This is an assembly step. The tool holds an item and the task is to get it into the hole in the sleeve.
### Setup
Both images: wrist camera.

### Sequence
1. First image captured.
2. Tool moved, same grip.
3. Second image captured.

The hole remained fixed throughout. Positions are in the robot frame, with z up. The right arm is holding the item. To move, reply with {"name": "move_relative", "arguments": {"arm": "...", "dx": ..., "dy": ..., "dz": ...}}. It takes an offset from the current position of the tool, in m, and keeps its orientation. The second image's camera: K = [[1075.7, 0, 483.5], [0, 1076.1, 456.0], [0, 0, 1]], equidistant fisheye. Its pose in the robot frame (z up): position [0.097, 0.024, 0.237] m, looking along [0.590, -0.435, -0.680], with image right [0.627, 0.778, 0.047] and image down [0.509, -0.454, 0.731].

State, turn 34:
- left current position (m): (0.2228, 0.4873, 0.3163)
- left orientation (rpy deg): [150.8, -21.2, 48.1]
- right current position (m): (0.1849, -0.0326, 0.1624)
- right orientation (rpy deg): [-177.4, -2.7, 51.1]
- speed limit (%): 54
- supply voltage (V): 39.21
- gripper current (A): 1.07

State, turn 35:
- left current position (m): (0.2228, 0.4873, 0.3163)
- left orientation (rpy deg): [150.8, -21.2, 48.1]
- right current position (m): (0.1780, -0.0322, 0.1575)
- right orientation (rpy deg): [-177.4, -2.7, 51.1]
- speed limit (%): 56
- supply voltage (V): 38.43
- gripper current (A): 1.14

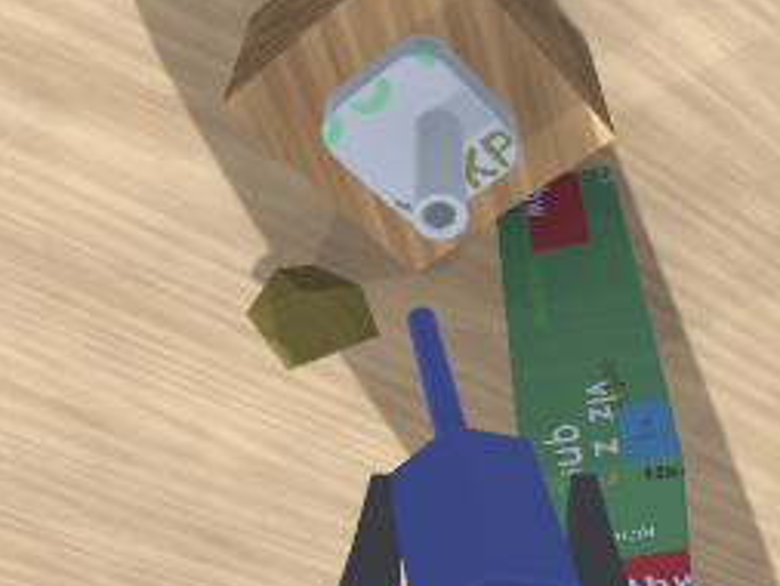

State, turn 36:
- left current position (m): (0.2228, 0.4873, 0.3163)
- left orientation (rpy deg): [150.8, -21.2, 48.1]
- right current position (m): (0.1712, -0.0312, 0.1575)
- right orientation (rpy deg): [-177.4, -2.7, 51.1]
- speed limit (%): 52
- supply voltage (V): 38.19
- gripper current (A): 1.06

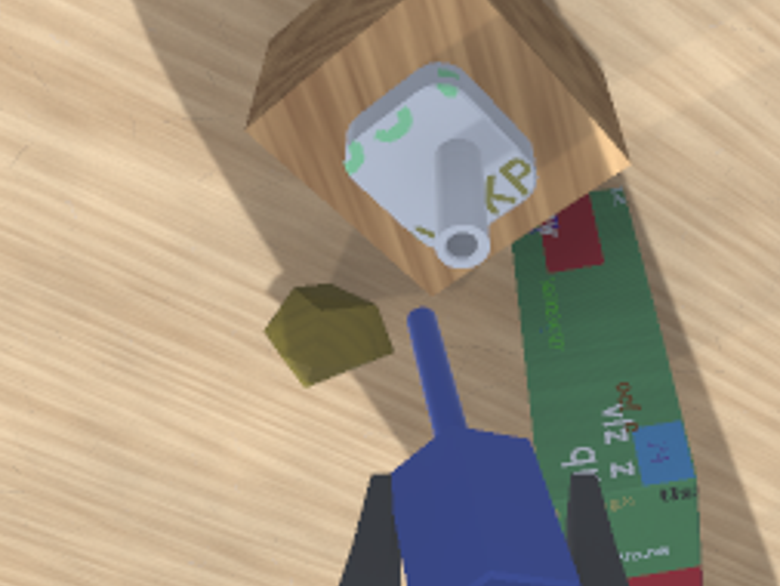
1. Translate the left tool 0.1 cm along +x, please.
{"name": "move_relative", "arguments": {"arm": "left", "dx": 0.0010, "dy": 0.0000, "dz": 0.0000}}
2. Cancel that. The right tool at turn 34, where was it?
(0.1849, -0.0326, 0.1624)
